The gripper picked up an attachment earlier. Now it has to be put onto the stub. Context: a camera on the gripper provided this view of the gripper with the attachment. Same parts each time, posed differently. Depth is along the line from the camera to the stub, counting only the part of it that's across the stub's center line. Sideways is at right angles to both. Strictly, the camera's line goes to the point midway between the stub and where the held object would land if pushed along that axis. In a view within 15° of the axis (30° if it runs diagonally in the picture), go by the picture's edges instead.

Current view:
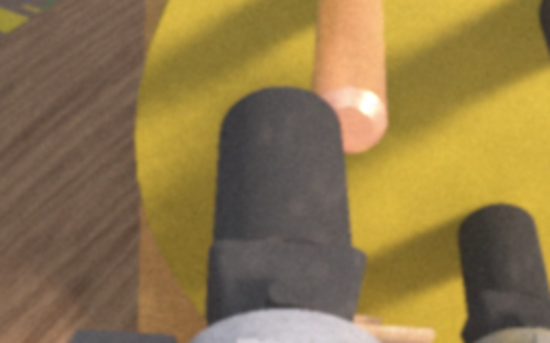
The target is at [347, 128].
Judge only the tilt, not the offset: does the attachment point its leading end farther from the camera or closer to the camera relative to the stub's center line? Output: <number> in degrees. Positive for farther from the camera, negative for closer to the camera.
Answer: -5
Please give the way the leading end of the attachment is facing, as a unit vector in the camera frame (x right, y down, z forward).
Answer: [0.05, -0.75, 0.66]

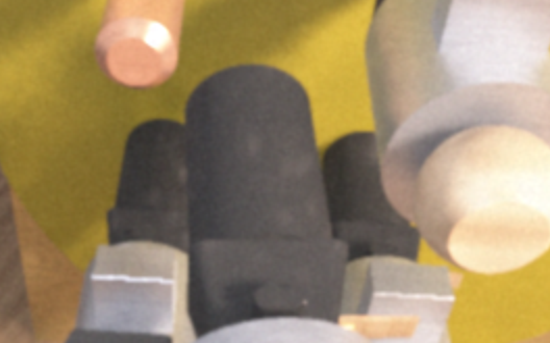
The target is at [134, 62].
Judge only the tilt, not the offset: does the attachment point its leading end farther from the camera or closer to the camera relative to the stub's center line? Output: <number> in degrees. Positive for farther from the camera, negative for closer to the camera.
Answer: -6
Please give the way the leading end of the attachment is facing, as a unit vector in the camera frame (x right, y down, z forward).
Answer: [-0.04, -0.81, 0.58]

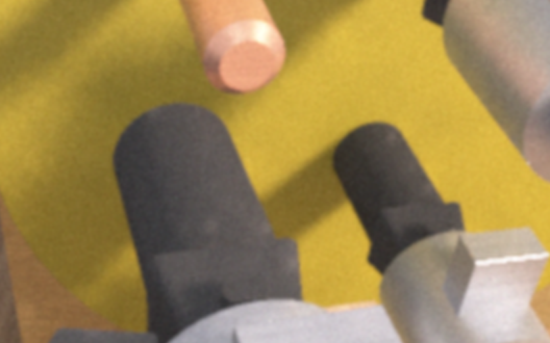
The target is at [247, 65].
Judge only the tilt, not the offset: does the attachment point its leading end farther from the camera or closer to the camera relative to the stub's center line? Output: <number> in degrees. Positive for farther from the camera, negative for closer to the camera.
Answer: -1
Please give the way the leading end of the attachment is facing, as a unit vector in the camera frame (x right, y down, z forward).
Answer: [-0.23, -0.69, 0.69]

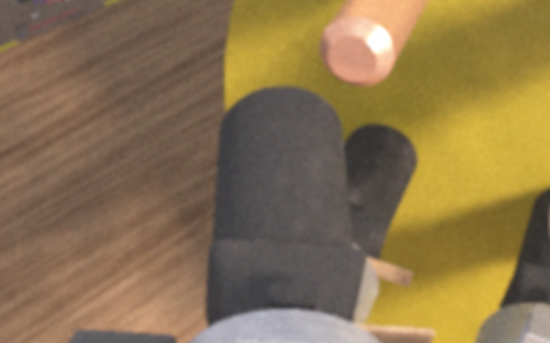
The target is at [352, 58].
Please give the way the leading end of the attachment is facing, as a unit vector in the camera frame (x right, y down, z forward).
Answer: [0.05, -0.75, 0.66]

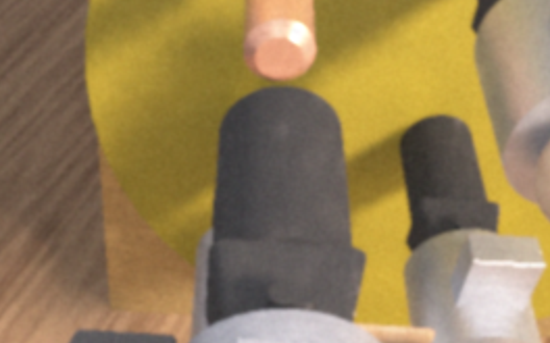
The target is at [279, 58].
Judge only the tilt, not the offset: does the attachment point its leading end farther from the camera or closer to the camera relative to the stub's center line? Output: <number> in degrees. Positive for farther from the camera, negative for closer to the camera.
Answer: 0
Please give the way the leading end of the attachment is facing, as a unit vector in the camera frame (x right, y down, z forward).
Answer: [0.05, -0.75, 0.66]

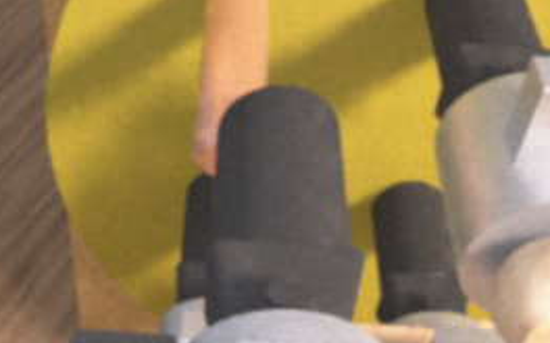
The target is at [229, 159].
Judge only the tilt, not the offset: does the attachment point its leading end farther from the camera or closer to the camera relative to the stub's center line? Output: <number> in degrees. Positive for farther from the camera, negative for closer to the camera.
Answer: 0
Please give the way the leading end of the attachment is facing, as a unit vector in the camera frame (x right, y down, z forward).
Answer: [0.04, -0.76, 0.65]

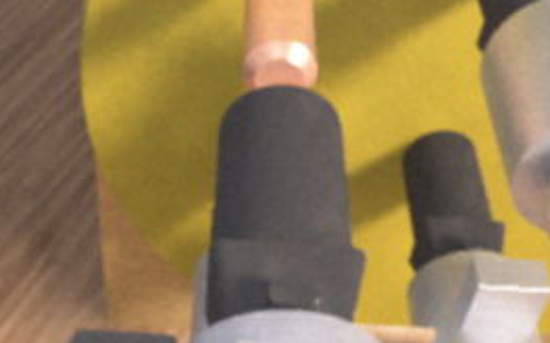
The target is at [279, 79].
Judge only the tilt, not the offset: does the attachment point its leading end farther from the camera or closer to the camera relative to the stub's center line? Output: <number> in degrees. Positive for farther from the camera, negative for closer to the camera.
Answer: 0
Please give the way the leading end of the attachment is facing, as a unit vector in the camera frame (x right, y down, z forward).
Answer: [0.05, -0.76, 0.65]

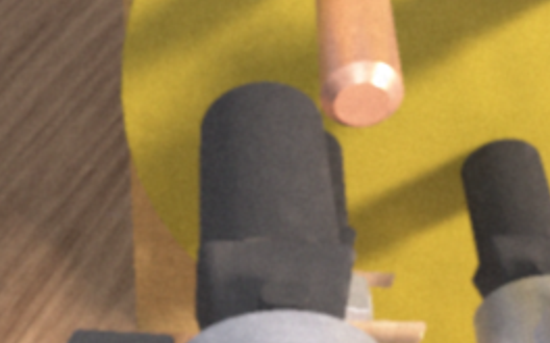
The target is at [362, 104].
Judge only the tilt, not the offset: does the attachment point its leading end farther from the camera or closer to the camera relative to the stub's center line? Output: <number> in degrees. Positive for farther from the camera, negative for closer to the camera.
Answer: 1
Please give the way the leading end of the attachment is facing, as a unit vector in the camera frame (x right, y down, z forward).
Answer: [0.00, -0.76, 0.64]
